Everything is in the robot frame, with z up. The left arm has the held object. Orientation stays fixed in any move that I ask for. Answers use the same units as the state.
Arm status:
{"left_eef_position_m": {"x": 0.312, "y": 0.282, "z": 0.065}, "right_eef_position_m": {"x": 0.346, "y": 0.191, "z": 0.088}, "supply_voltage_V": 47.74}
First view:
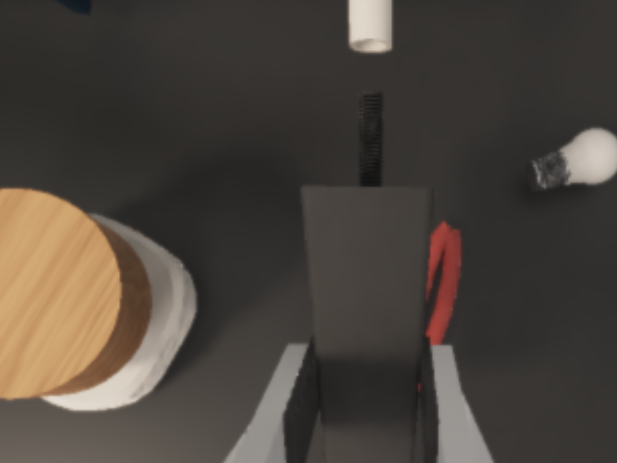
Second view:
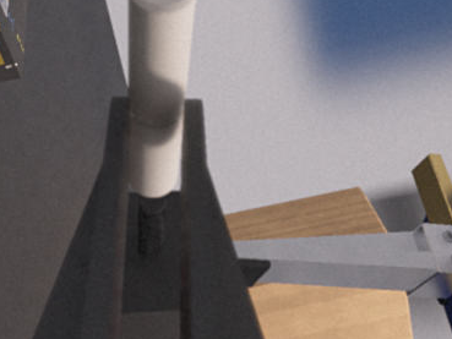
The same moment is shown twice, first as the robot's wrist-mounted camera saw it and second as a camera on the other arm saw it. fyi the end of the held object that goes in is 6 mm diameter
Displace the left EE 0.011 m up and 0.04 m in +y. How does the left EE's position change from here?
{"x": 0.000, "y": 0.040, "z": 0.011}
